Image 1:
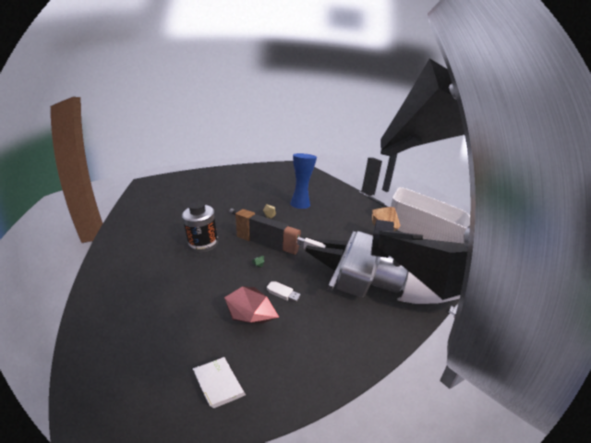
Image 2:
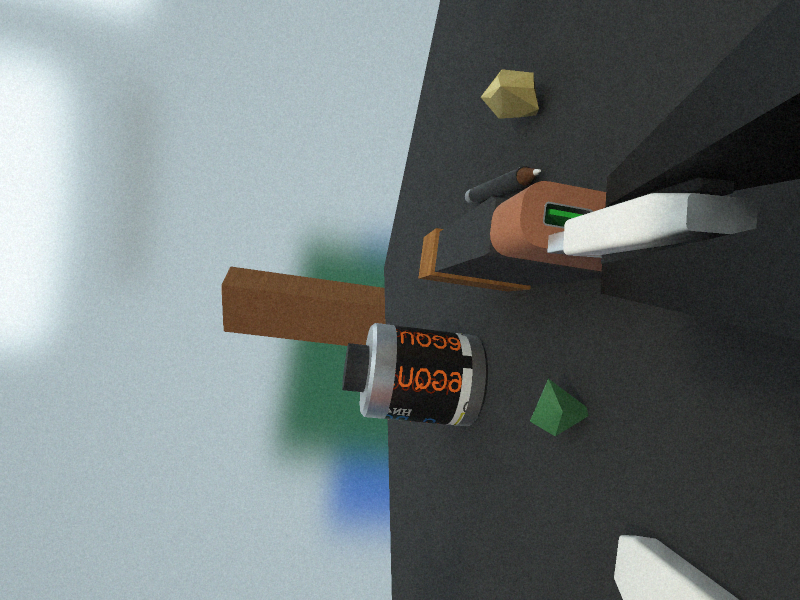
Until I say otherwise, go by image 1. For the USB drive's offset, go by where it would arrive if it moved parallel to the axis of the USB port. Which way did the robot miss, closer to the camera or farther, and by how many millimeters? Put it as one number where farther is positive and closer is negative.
-6 mm

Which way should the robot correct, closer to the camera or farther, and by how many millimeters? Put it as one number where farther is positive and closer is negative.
+6 mm

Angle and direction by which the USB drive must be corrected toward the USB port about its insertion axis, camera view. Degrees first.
5° clockwise

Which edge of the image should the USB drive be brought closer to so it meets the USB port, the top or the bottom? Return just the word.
top

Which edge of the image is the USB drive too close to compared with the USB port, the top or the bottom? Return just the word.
bottom

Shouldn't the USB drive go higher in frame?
Yes
